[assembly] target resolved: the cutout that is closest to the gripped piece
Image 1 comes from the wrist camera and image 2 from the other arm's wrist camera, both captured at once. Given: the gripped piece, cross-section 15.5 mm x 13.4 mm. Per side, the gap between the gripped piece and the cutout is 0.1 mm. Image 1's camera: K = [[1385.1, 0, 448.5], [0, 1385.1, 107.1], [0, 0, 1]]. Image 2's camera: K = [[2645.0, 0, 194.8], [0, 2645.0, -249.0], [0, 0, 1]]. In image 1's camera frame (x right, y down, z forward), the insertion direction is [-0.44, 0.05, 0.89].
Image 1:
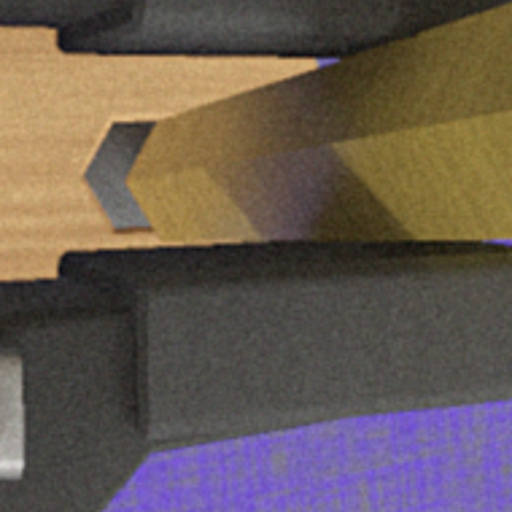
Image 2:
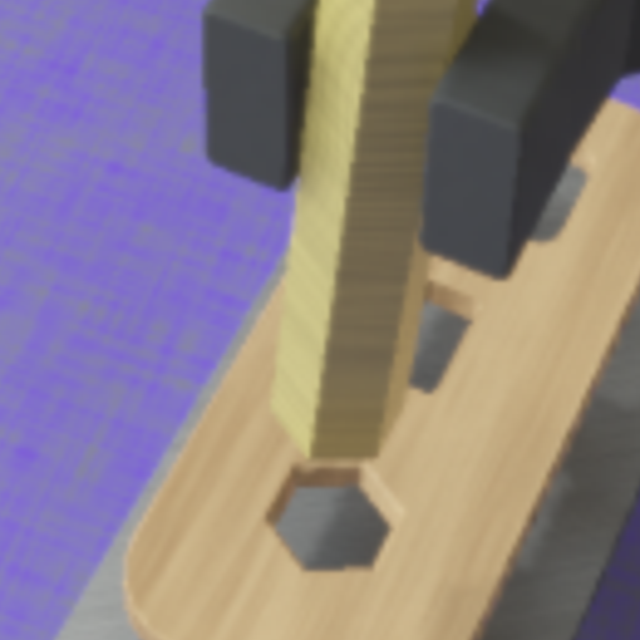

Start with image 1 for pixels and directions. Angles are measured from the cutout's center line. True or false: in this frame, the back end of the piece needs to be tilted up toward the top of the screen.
False
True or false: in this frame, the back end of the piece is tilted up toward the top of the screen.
True
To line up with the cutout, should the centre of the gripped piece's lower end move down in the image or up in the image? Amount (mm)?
1 mm up
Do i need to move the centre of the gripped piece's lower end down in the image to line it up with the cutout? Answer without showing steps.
No
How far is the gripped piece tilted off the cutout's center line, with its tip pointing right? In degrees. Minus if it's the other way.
0.7
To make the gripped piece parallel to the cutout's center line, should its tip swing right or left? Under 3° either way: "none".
none
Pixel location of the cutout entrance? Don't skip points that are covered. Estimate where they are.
(147, 173)
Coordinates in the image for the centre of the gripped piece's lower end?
(194, 179)
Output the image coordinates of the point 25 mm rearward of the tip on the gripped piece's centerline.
(264, 168)
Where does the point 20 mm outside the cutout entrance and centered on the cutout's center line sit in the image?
(191, 172)
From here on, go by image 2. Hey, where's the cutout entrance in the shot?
(335, 515)
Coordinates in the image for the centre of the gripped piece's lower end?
(337, 407)
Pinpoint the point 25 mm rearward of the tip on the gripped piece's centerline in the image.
(356, 284)
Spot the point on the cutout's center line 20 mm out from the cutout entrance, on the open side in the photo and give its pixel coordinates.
(341, 426)
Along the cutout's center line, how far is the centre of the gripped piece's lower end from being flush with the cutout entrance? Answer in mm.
23 mm
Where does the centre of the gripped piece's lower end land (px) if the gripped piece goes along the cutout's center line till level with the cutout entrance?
(330, 509)
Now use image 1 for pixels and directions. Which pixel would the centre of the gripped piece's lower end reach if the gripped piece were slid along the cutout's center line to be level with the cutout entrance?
(143, 179)
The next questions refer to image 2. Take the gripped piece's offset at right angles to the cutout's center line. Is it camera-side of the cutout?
No.
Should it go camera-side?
Yes.
